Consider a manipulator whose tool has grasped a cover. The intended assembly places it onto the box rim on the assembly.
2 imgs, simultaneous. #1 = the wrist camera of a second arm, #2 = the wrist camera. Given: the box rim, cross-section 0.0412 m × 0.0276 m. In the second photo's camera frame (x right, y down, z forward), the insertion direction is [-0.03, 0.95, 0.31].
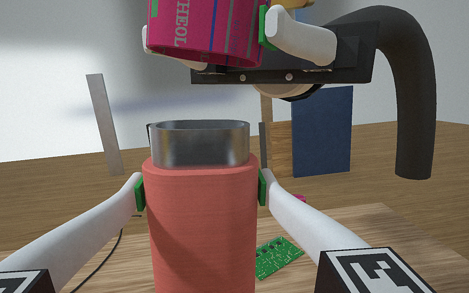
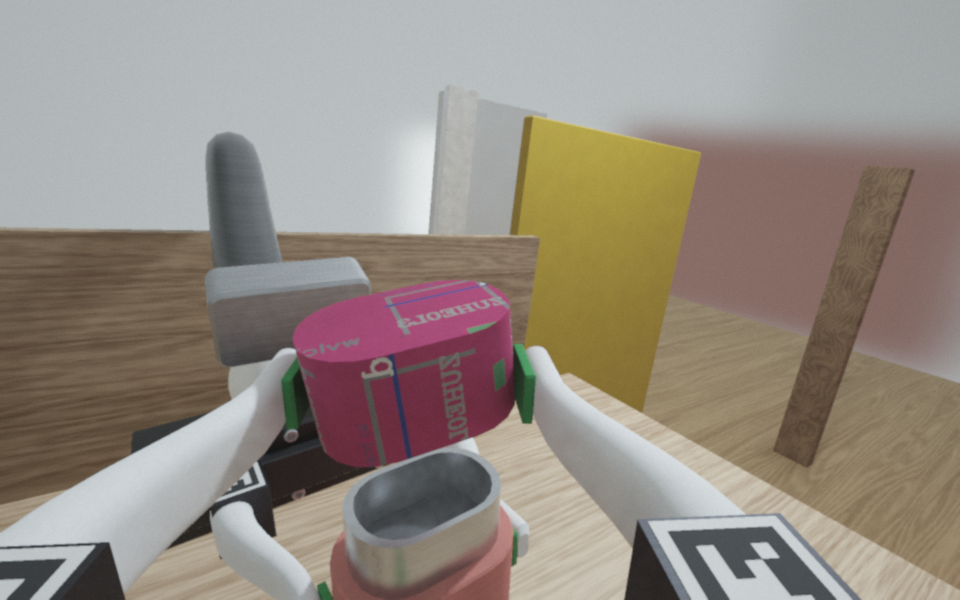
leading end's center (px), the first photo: (204, 57)
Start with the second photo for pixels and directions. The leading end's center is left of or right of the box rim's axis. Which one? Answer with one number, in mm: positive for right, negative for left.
-1.0
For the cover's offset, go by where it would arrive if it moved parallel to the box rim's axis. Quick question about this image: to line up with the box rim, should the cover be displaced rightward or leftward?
It should be displaced rightward.
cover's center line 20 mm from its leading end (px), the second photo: (407, 331)
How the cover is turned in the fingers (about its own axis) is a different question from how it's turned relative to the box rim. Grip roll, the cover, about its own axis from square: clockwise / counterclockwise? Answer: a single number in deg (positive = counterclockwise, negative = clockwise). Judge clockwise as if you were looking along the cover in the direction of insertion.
17
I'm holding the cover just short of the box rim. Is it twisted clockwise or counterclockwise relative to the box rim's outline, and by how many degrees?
Clockwise, 13 degrees.
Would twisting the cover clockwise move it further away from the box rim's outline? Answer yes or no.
Yes
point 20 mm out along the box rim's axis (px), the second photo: (424, 423)
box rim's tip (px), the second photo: (425, 490)
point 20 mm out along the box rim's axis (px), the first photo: (199, 74)
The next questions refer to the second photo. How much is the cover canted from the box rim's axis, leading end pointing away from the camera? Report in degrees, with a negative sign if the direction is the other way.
4
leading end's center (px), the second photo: (419, 407)
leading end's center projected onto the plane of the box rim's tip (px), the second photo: (421, 499)
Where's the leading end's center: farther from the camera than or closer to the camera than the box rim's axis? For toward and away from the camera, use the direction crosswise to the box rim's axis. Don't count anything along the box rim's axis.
closer
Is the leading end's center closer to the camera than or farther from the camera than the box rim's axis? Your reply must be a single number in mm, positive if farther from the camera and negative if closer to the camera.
-3.3
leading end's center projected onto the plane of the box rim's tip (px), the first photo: (206, 122)
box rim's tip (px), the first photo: (200, 123)
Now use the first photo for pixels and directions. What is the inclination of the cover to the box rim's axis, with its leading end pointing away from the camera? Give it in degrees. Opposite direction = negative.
0
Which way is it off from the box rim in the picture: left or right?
Right
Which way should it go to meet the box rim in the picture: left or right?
Left
